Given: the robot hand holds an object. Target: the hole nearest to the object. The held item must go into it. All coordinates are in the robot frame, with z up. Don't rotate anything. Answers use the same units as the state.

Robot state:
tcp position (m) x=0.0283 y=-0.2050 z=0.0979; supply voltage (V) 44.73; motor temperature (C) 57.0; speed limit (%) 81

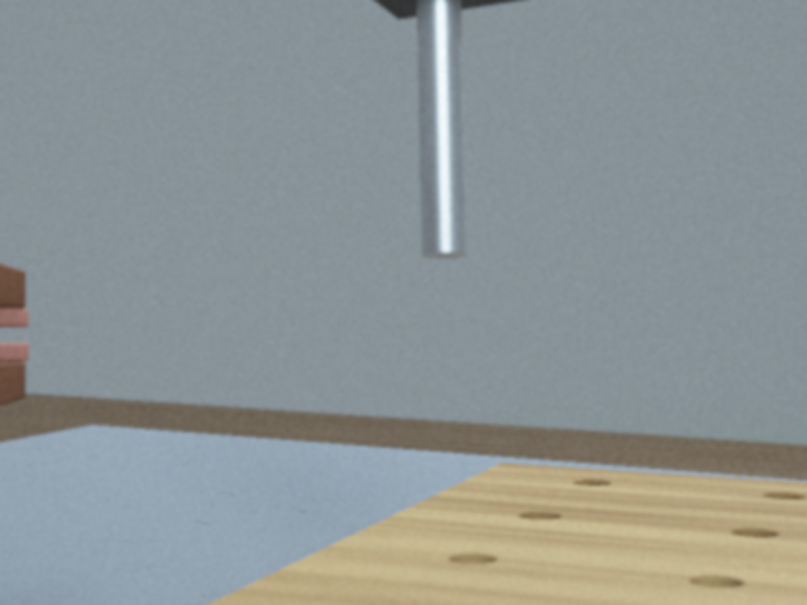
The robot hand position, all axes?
x=0.0283 y=-0.2050 z=0.0979
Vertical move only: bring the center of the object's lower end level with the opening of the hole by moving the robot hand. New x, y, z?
x=0.0283 y=-0.2050 z=0.0653
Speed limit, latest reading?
81%
